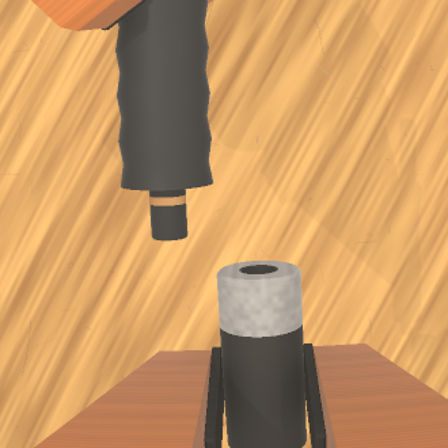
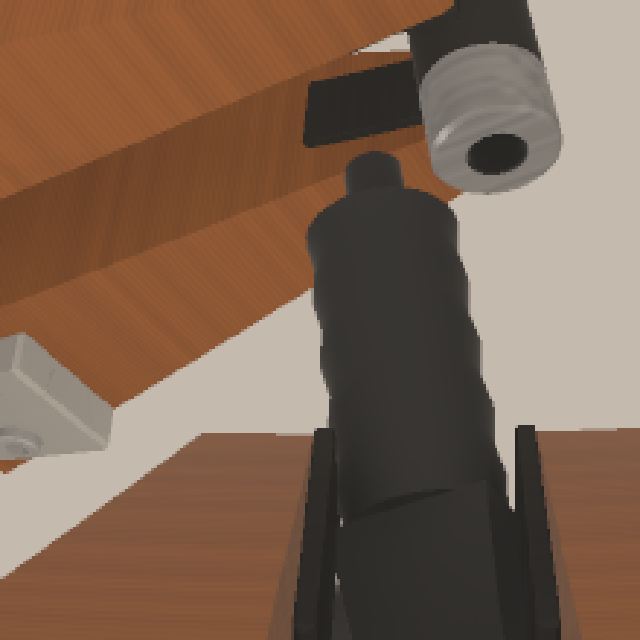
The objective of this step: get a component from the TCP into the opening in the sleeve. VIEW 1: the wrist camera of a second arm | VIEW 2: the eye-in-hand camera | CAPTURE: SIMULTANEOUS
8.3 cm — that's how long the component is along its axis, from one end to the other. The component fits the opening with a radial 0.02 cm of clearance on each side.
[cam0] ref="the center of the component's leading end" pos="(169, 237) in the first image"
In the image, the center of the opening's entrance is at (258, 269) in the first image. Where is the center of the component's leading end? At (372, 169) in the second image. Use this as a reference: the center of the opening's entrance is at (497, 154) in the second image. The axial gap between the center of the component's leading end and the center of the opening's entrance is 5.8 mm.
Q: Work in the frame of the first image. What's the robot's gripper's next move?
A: Shift the component 10.4 mm right and 6.2 mm farther from the camera. Then slide it straight in.
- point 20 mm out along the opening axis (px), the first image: (252, 109)
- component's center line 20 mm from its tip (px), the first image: (162, 61)
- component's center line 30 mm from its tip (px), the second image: (430, 541)
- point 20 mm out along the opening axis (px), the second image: (545, 365)
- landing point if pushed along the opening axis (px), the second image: (364, 111)
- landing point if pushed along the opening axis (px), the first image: (172, 286)
